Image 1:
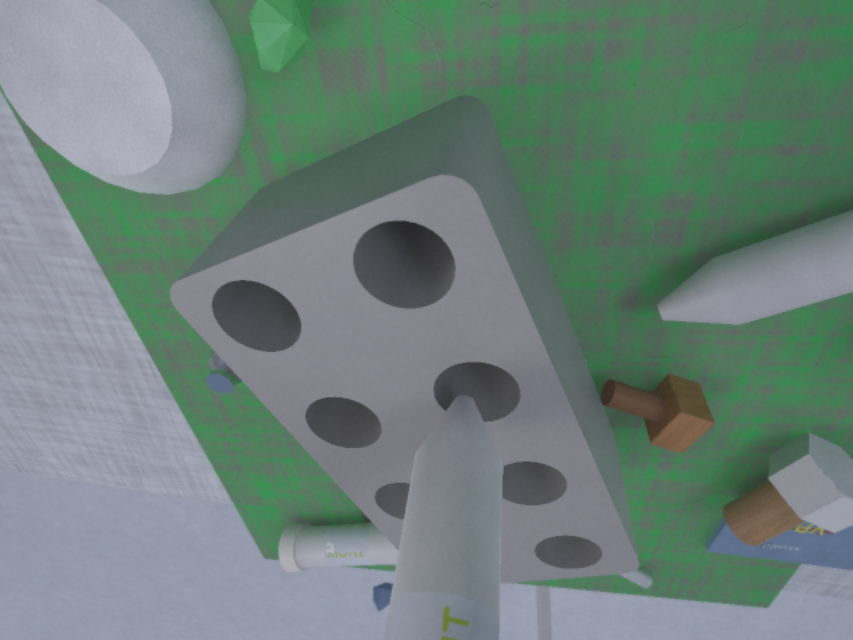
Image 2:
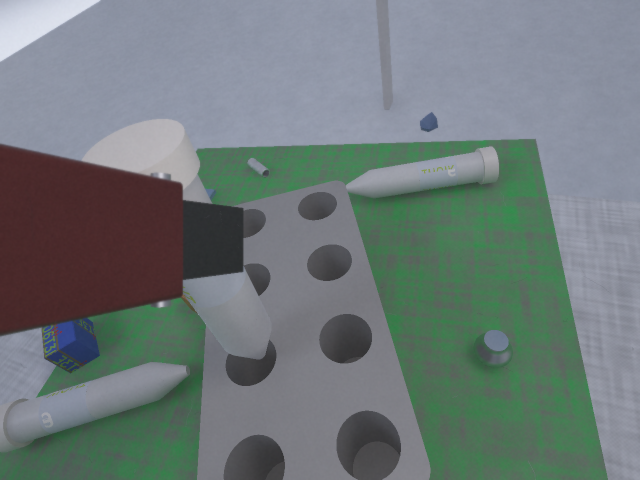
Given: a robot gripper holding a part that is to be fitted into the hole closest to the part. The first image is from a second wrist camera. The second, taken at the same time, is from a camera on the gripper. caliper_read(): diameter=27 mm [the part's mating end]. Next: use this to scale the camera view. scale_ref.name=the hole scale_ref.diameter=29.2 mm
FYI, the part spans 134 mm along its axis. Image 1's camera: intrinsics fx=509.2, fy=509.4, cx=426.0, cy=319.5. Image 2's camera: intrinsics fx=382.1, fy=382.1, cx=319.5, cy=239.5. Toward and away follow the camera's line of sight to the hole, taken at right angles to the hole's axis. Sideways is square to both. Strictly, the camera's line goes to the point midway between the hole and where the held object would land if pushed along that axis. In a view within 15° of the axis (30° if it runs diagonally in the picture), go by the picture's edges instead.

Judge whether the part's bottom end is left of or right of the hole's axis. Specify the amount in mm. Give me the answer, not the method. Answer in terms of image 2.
Right, 5.5 mm

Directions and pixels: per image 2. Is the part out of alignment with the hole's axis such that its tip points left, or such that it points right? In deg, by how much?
Left, 3°

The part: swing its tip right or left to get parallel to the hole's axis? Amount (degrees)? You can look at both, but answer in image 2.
Right, 3°

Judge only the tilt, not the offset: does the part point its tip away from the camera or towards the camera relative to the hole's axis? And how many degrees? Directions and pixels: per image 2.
Towards, 2°

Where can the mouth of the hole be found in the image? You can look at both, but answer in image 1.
(476, 393)

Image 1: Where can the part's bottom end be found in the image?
(464, 401)

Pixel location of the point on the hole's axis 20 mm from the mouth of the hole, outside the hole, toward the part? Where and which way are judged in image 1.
(472, 441)

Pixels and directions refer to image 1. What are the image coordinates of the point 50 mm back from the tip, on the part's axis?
(450, 547)

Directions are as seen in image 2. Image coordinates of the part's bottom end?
(259, 353)

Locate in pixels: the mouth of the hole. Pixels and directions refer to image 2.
(250, 359)

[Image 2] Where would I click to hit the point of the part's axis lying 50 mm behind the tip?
(228, 302)

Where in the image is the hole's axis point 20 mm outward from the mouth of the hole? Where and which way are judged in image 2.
(238, 343)

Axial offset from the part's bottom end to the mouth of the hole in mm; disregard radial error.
0.3 mm

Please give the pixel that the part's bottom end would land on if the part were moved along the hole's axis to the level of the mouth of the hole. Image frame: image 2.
(259, 354)

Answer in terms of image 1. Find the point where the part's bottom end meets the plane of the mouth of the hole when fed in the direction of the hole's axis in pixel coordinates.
(464, 400)
